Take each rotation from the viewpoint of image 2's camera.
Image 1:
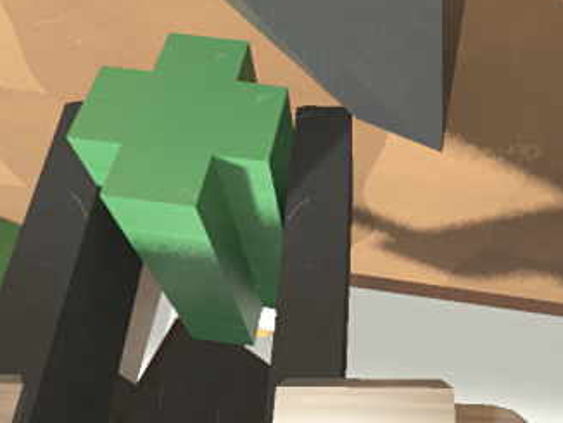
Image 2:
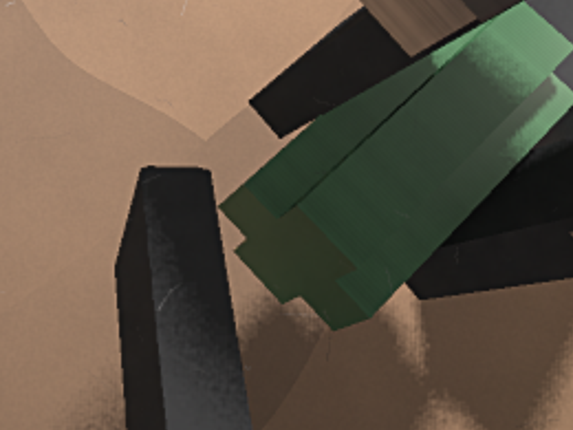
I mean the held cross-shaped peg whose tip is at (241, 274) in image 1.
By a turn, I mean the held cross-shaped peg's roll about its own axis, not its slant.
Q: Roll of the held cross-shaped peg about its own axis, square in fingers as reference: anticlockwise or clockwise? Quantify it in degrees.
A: Anticlockwise, 7°
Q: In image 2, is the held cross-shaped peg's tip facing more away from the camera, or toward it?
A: Toward
